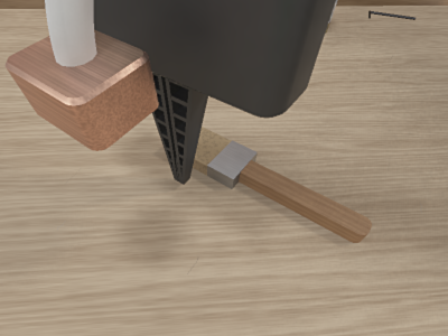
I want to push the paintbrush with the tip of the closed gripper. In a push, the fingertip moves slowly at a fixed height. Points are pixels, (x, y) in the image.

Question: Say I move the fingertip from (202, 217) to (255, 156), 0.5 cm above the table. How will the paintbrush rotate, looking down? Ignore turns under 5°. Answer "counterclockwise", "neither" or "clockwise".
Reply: clockwise
